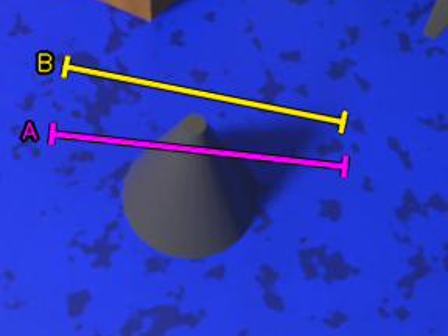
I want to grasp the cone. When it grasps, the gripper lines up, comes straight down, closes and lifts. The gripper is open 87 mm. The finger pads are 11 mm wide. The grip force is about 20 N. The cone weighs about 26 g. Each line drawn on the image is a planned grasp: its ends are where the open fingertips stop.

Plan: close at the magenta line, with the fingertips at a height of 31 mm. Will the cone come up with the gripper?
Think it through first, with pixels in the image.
Open fingertips: (52, 133) and (344, 166)
Way in: clear.
The fingers overlap it by 17 mm from their tips.
Width at the pads: 19 mm
Once gripped, the pads press on it about 20° from head-on.
Weight: about 26 g
Center of mass: (191, 176), 0 mm horizontally from the middle of where it's gripped
The pads can hold that.
Answer: Yes.
